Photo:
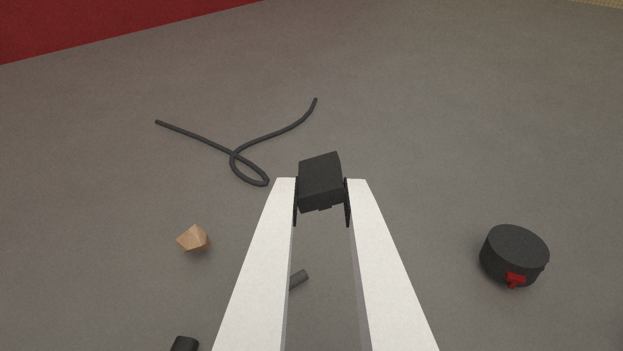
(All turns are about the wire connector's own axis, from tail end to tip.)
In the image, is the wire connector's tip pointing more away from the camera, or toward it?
away
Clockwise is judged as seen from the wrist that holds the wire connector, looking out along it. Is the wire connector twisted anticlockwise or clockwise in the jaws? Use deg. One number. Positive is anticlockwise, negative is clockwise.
20
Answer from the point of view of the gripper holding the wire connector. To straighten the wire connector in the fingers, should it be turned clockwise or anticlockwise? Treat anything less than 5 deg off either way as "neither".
clockwise
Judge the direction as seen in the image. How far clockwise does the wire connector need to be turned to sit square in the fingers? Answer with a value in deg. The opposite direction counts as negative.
20
